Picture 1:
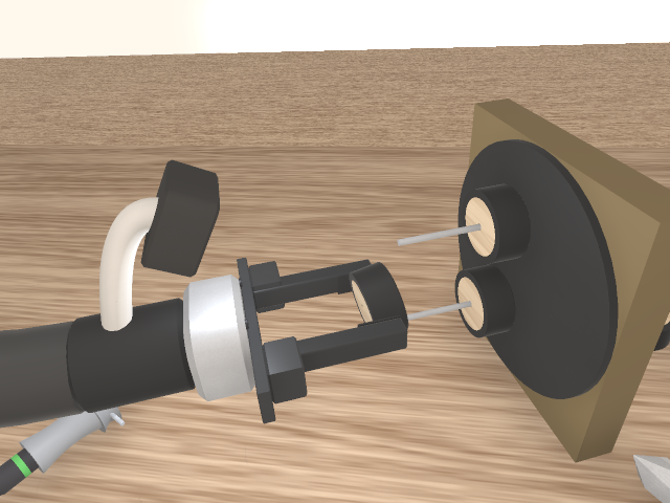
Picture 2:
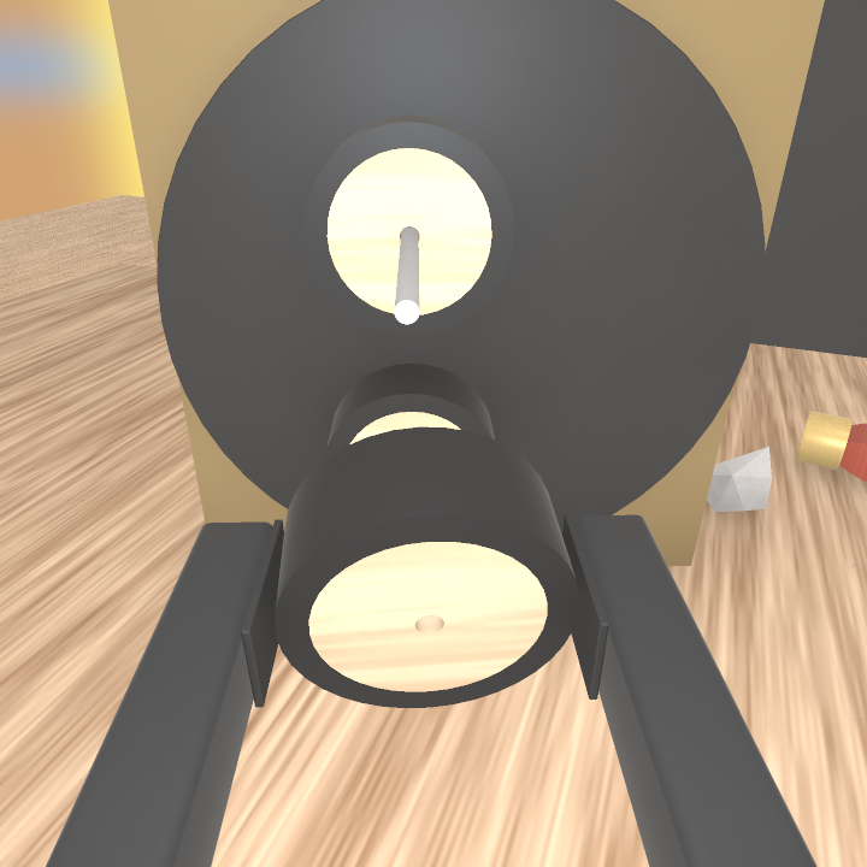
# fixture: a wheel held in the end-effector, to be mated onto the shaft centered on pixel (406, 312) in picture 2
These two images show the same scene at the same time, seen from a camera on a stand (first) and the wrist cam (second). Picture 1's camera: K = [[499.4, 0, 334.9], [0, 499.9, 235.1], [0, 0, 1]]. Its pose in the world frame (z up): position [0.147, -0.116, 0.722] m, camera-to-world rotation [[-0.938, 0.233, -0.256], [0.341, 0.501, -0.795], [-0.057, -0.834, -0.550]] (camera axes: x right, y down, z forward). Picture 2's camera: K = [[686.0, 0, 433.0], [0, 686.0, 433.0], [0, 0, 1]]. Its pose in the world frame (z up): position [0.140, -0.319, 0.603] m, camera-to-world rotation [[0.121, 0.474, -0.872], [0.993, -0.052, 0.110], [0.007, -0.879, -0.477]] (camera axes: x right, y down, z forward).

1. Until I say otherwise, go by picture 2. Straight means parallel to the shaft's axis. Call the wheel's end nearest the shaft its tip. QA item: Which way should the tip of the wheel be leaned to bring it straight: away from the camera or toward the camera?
The tip should be leaned 9° away from the camera.

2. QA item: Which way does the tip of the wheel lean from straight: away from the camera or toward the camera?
The tip leans 9° toward the camera.

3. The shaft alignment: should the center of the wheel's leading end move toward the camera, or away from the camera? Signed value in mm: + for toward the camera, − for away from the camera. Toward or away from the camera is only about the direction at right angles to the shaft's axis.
33.9

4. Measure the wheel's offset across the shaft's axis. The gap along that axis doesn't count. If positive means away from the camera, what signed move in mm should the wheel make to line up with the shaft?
-33.9 mm

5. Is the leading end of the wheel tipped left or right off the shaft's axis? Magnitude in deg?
left, 4°

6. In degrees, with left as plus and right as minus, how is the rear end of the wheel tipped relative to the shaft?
-4°

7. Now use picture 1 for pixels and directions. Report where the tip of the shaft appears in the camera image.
(398, 242)

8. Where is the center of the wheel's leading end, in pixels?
(392, 295)

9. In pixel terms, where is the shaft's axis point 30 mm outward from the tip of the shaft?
(343, 253)

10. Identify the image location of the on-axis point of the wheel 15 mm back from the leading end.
(368, 305)

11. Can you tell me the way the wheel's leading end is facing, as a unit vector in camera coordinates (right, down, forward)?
[0.93, -0.35, 0.14]

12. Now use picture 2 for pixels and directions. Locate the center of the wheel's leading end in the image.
(420, 529)

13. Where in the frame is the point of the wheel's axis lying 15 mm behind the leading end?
(427, 606)

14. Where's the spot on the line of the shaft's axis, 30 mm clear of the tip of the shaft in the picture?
(403, 409)

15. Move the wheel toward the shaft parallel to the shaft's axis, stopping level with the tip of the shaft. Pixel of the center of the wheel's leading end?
(420, 515)

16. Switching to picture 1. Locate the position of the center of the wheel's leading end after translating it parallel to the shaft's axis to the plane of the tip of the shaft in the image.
(398, 294)

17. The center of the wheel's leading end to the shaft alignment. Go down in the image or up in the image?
up

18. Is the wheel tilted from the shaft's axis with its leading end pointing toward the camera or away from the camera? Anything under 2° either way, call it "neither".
toward

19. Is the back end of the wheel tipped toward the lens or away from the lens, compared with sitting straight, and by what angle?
Away from the lens, 3°
